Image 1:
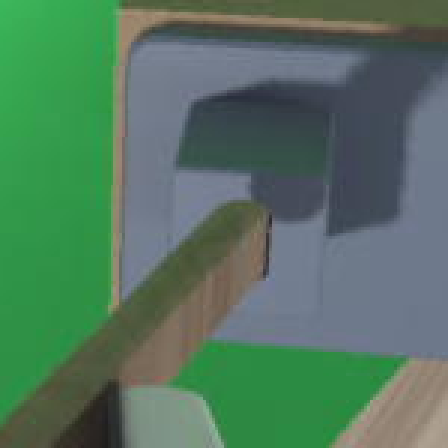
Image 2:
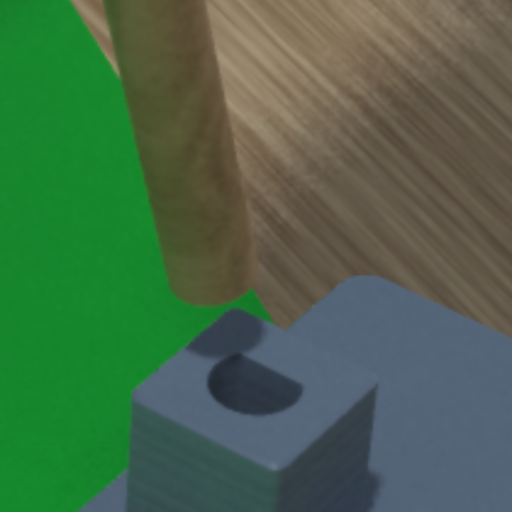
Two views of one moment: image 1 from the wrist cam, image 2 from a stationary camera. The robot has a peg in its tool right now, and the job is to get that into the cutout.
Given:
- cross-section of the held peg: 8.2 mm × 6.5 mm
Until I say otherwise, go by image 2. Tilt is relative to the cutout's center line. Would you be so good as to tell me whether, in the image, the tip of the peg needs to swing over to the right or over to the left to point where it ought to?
It needs to swing 11° over to the left.

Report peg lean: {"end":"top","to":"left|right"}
{"end":"top","to":"left"}

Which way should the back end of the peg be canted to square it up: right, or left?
It should be canted right.

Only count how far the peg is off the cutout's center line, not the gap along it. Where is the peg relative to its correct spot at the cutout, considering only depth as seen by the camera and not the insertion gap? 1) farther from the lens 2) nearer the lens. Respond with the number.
1

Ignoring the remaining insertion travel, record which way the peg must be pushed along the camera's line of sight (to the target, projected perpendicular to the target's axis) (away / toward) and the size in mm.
Toward, 3 mm

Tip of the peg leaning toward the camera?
No

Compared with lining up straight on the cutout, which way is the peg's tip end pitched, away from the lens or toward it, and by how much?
Away from the lens, 8°

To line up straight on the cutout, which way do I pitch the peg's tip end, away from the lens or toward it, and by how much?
Toward the lens, 8°

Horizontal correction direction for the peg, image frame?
right

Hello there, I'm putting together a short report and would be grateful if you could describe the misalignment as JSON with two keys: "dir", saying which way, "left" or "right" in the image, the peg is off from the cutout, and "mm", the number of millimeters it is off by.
{"dir": "left", "mm": 4}

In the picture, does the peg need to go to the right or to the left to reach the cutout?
It needs to go to the right.
